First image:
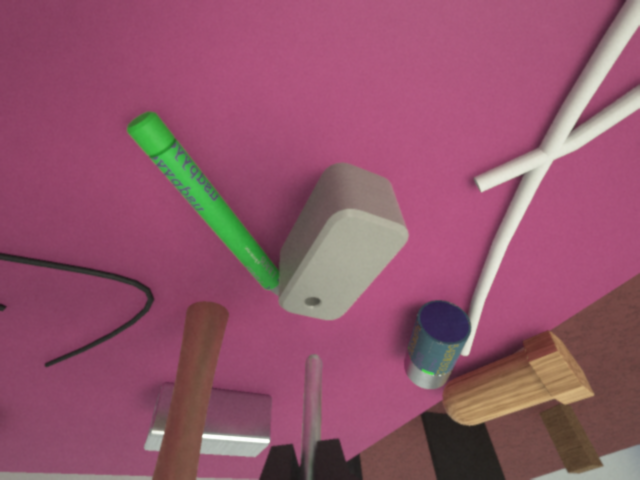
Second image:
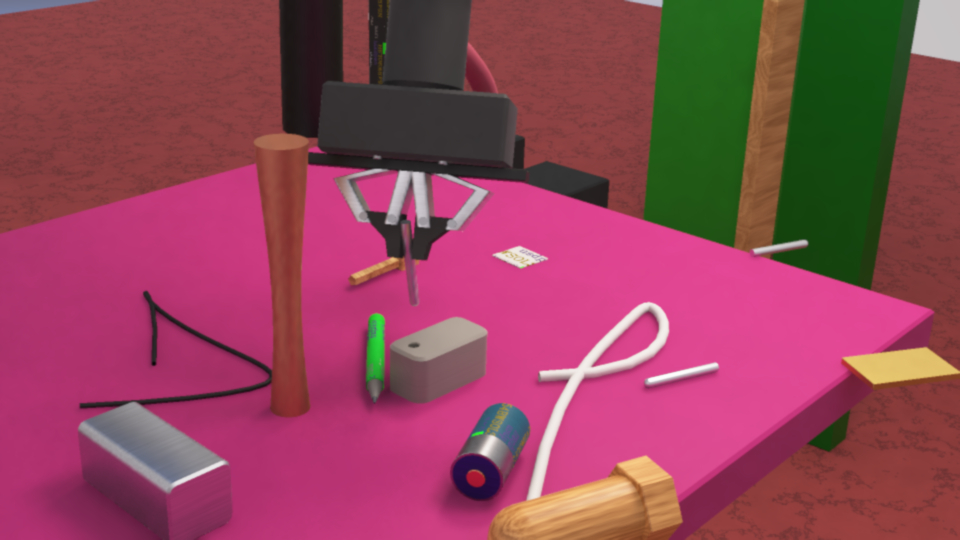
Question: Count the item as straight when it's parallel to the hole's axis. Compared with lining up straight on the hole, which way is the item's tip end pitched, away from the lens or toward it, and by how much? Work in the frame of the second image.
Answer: Away from the lens, 3.4°
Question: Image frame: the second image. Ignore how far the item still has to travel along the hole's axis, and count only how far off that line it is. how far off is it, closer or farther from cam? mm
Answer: farther, 2.2 mm
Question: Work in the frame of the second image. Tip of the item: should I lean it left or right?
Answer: Left.
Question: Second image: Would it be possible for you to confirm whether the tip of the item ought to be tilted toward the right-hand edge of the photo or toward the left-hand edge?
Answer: It ought to be tilted toward the left-hand edge.
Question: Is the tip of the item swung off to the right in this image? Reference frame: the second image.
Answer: Yes.
